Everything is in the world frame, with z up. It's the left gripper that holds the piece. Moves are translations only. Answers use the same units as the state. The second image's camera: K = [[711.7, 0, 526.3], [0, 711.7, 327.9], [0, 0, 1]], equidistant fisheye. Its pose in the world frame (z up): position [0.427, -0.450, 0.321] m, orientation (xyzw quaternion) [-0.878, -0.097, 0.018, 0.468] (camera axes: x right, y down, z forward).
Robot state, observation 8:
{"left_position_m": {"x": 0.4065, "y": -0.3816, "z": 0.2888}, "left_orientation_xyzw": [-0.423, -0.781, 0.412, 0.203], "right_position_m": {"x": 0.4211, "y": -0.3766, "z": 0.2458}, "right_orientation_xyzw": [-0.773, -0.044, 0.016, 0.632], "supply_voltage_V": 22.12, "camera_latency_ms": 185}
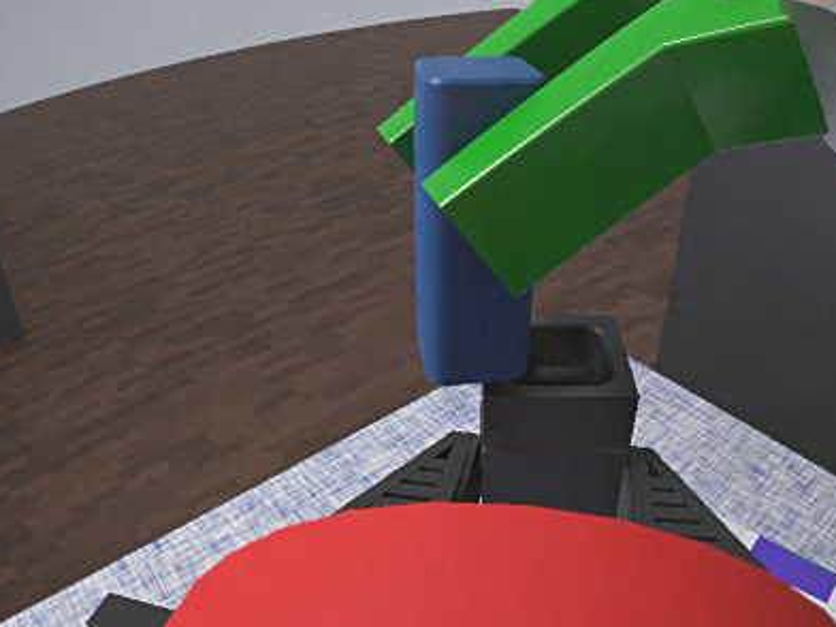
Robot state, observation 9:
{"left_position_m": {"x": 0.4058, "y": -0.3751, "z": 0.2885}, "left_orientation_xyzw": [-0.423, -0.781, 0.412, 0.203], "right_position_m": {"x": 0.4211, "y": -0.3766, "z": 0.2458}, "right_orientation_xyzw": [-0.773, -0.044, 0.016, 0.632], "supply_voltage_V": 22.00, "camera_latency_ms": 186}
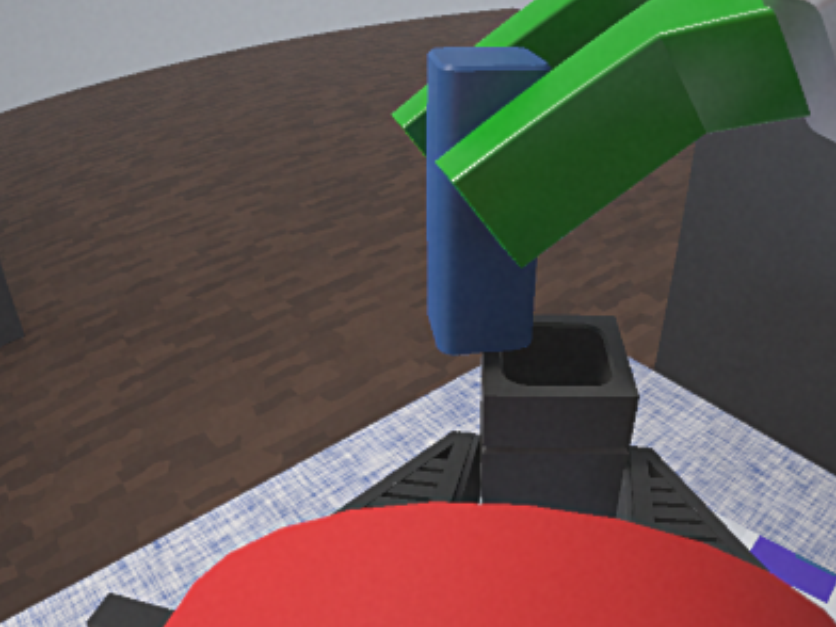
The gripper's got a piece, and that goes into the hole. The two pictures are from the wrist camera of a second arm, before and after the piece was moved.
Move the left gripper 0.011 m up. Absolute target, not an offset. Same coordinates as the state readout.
{"x": 0.4058, "y": -0.3751, "z": 0.2995}
